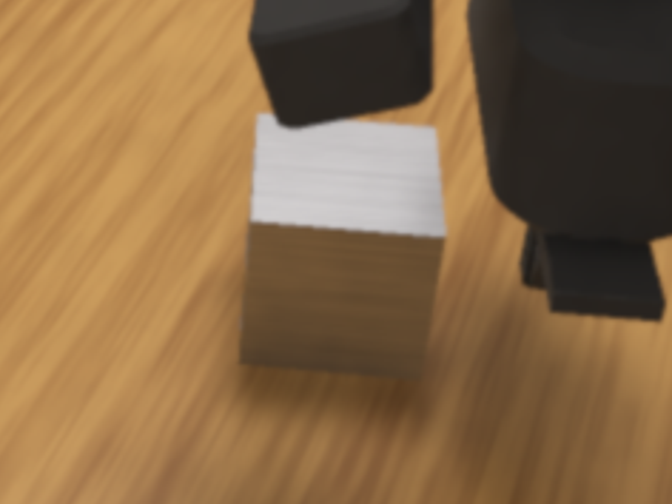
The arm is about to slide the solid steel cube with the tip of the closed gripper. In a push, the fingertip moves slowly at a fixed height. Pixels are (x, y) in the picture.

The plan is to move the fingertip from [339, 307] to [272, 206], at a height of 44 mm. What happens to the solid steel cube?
It slides, and turns clockwise by about 30° (seen from above).
